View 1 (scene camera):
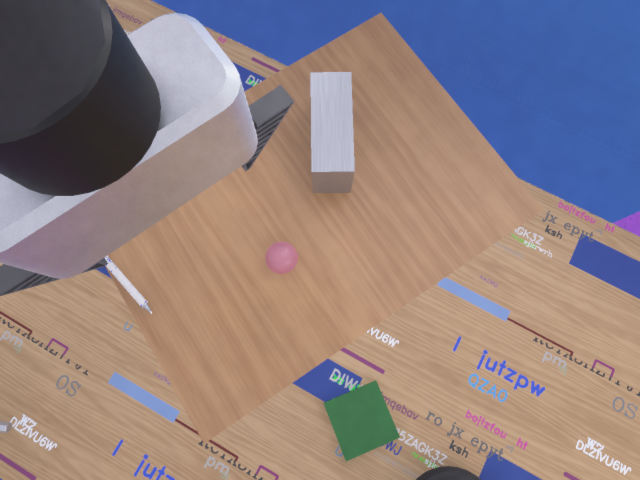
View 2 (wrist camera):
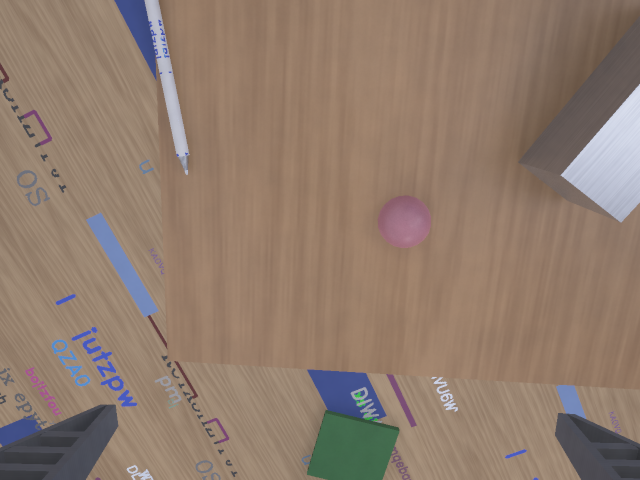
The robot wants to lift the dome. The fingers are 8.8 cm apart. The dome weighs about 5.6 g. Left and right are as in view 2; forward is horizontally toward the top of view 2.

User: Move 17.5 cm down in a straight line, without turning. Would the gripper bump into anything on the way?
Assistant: No.
